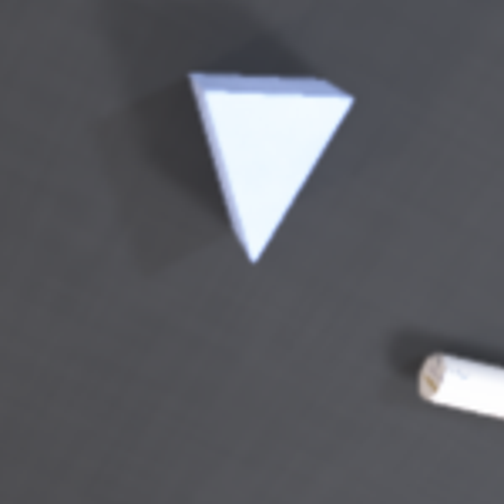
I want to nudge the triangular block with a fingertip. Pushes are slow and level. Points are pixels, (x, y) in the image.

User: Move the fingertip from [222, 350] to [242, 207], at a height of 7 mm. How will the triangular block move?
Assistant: It slides along with almost no turn.
